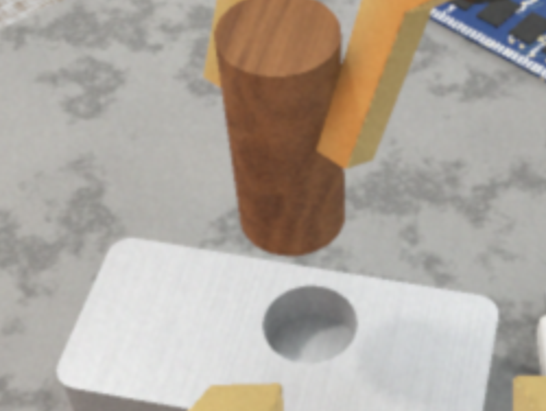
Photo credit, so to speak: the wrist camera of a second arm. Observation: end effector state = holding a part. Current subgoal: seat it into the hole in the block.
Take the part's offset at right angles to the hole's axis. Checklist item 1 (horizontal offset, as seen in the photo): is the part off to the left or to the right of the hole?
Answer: Left
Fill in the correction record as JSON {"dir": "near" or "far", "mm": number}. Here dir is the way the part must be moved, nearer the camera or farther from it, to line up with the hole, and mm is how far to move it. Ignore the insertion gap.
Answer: {"dir": "near", "mm": 2.2}
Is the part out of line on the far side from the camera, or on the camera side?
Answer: On the far side from the camera, 2.2 mm.
